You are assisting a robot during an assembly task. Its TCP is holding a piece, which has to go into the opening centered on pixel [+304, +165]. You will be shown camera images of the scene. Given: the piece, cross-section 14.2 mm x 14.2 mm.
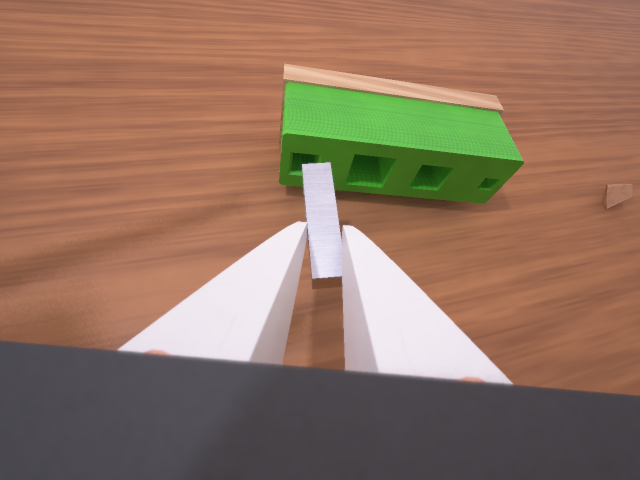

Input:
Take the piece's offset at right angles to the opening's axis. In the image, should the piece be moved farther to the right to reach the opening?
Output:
No

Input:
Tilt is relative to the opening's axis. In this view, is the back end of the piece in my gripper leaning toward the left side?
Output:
No

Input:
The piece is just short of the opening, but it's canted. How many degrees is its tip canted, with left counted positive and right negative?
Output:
+4°

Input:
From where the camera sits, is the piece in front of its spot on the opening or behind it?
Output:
in front

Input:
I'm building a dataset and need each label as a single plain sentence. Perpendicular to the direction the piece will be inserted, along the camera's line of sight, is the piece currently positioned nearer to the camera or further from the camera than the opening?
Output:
It is positioned nearer to the camera.

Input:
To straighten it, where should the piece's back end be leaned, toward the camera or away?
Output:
It should be leaned toward the camera.

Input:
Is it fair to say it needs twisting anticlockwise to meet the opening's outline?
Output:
No

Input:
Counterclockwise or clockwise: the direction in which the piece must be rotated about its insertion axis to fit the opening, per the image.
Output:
clockwise
